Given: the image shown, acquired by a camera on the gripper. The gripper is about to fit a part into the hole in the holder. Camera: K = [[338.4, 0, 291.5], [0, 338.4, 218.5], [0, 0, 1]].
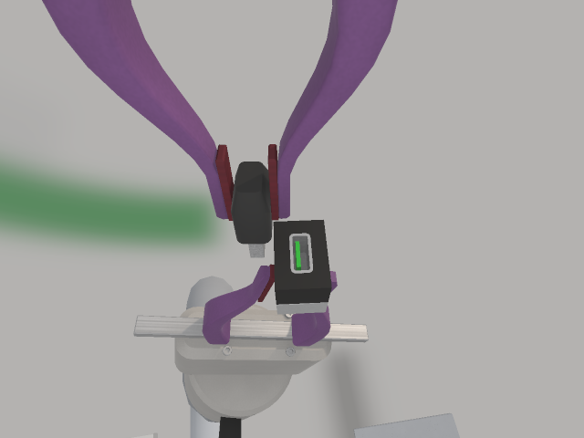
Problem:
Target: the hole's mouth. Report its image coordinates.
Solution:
(300, 252)
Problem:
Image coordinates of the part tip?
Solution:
(258, 242)
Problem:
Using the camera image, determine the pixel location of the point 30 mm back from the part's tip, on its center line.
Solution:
(250, 177)
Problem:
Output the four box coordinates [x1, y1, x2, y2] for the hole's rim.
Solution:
[292, 235, 310, 270]
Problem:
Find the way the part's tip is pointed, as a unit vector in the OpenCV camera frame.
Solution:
[-0.01, 0.62, 0.78]
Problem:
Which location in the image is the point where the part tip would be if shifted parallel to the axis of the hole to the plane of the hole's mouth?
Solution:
(258, 243)
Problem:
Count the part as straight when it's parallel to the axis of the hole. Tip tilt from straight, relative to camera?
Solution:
5° toward the camera.
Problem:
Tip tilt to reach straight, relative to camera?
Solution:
5° away from the camera.
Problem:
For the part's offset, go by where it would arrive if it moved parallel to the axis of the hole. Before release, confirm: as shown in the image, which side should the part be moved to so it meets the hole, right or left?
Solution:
Right
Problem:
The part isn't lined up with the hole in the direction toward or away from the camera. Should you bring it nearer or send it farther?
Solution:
Nearer
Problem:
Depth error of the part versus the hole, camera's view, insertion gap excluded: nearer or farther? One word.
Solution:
farther
